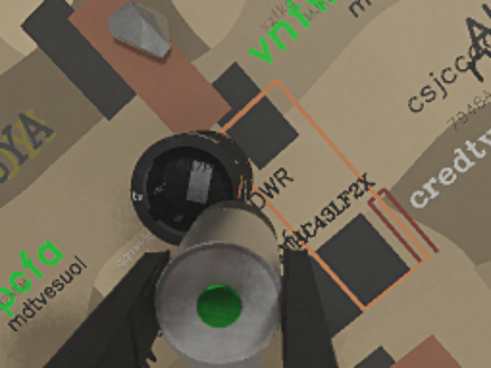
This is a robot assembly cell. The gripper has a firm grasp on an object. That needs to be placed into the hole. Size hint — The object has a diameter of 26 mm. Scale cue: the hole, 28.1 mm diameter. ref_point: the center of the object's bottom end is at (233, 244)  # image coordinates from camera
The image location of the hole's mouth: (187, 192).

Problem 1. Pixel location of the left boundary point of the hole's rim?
(142, 192)

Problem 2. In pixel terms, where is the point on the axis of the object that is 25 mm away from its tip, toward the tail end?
(227, 268)

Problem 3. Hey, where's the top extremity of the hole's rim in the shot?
(185, 146)

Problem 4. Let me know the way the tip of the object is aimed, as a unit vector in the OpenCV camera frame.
[-0.05, -0.21, 0.98]

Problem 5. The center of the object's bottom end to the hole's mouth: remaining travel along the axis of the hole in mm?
Can't tell exactly from nearly end-on: about 0 to 15 mm. A side view would settle it.

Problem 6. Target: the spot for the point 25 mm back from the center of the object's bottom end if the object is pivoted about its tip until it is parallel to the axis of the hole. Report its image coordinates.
(221, 269)

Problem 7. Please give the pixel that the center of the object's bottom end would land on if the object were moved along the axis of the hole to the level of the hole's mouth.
(237, 234)

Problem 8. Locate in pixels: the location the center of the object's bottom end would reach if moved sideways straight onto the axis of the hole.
(179, 198)

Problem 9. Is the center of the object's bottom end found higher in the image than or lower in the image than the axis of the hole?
lower

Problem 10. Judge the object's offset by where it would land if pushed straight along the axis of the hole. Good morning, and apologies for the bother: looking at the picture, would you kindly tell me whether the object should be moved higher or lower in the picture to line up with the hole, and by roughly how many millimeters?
Higher, by 14 mm

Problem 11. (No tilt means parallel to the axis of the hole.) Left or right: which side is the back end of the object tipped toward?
Right

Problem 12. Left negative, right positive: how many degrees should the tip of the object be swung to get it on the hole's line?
3.4°
